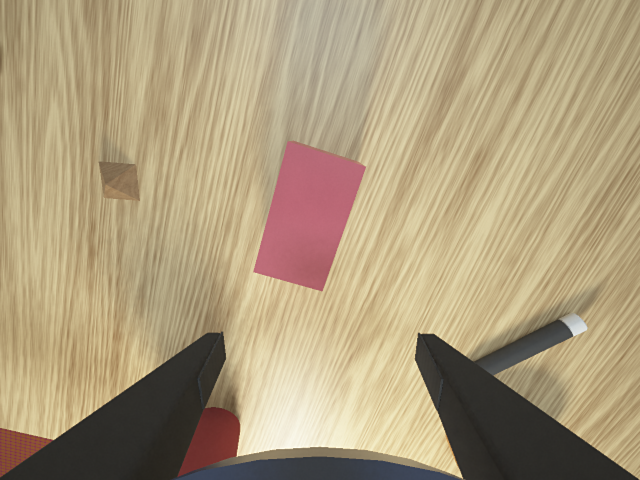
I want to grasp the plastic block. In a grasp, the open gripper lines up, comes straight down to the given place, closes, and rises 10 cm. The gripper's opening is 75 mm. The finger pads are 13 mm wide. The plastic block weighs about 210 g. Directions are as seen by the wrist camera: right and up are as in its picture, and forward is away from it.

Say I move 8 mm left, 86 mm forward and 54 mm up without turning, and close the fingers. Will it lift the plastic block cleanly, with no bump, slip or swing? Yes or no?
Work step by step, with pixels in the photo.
Open fingertips: (252, 221) and (363, 221)
Their height above the table: 51 mm
Way in: clear.
Between the pads: nothing. They close 6 mm short of it.
Answer: No

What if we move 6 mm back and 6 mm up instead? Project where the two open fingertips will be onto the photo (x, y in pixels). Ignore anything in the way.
(219, 334) and (421, 335)

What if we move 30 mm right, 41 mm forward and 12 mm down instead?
(306, 341) and (448, 342)

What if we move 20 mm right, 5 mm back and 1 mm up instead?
(272, 345) and (472, 346)

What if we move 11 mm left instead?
(197, 345) and (388, 345)
